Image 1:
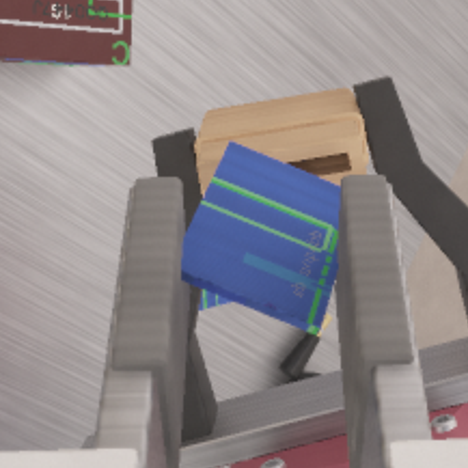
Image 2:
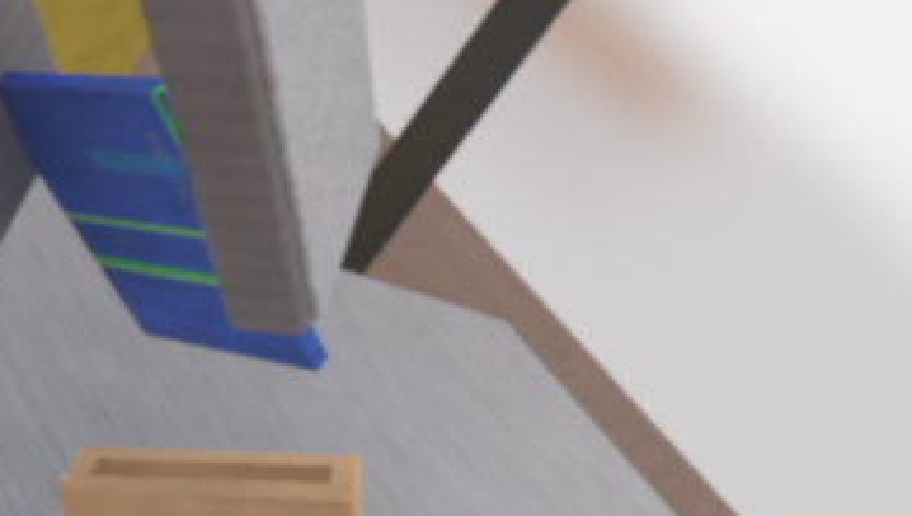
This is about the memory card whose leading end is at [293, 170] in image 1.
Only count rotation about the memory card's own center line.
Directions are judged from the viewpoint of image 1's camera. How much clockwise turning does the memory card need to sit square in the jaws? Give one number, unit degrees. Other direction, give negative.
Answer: -18

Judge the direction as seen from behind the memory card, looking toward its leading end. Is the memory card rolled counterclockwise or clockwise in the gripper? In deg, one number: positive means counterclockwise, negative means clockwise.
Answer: -18
